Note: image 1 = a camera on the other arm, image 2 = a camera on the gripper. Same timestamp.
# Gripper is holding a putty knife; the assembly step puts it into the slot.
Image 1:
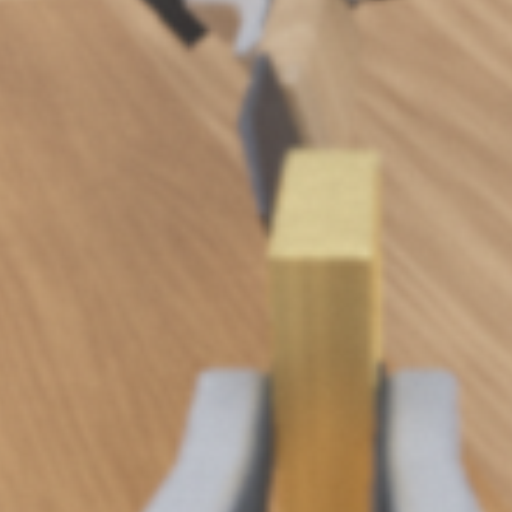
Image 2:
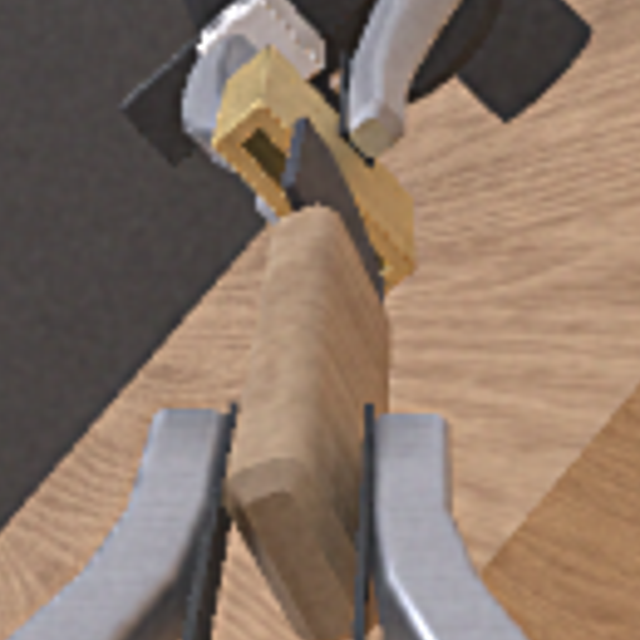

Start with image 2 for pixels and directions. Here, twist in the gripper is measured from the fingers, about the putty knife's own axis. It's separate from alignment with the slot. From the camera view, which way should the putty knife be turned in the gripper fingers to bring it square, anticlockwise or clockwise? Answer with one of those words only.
clockwise
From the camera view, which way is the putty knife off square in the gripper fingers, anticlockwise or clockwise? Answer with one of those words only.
anticlockwise
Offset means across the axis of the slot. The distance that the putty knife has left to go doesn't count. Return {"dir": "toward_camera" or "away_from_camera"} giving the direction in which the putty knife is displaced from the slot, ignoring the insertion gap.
{"dir": "toward_camera"}
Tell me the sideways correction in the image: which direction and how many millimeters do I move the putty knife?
Left, 3.4 mm
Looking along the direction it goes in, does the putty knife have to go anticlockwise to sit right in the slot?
Yes
